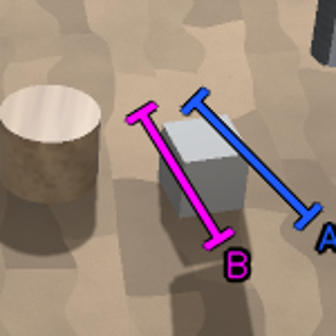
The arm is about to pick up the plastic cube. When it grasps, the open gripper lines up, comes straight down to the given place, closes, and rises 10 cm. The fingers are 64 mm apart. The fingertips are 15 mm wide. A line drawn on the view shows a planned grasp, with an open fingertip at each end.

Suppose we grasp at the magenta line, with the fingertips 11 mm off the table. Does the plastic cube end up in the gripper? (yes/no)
yes
